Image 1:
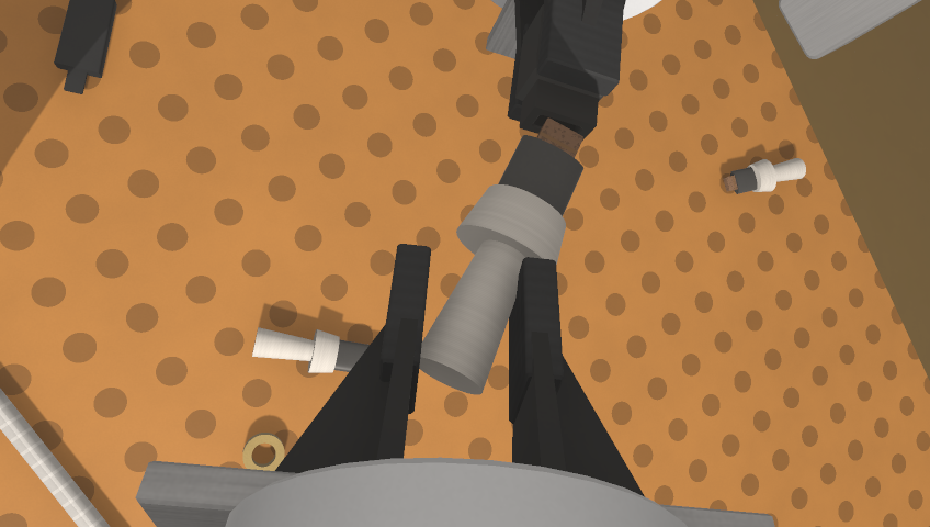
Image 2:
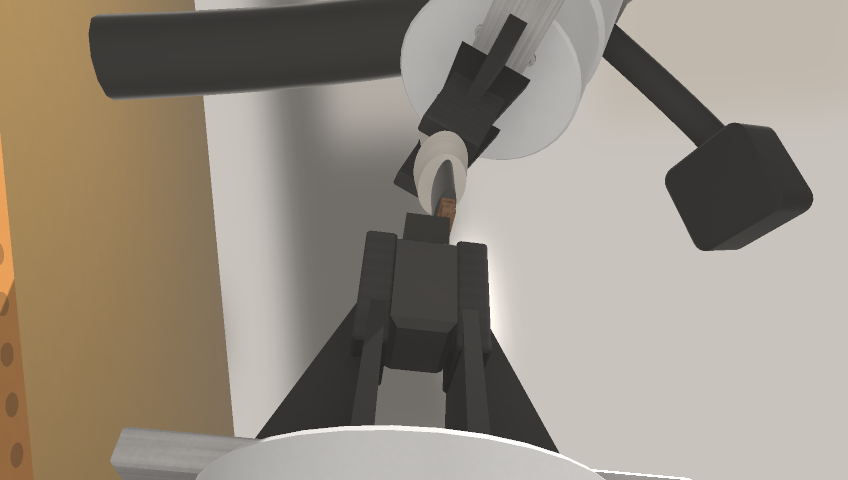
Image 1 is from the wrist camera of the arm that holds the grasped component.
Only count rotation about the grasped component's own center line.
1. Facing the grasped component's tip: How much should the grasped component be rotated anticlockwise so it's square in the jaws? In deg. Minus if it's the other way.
-8.8
